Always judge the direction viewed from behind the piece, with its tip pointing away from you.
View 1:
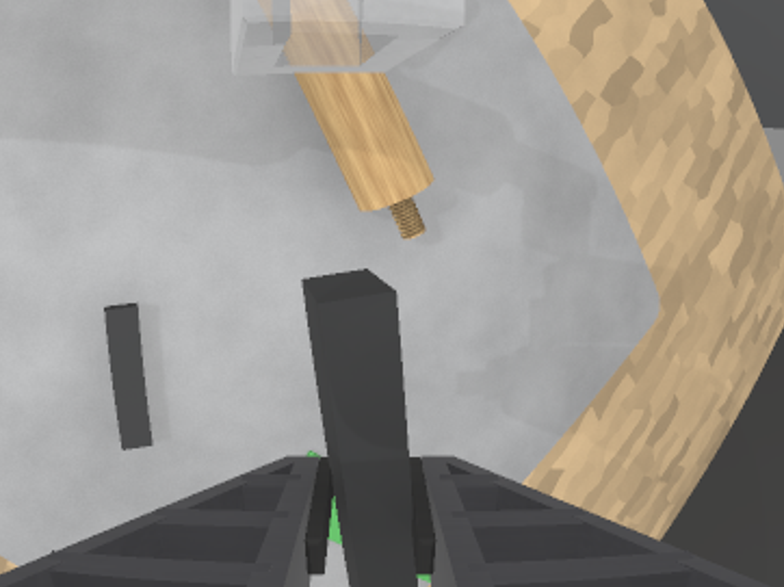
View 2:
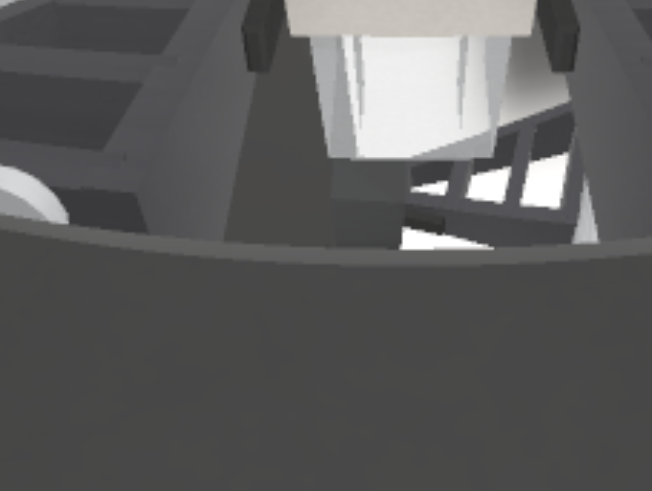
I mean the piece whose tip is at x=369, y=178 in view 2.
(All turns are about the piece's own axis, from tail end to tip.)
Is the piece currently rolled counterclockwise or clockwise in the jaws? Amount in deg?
clockwise, 15°

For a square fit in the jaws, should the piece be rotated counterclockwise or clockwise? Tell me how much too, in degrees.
counterclockwise, 15°
